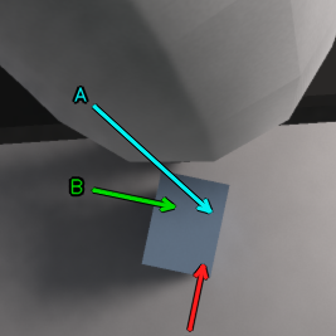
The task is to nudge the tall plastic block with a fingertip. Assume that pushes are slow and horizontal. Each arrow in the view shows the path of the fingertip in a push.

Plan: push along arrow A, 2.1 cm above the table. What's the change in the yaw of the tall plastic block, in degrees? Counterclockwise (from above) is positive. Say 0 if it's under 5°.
-51
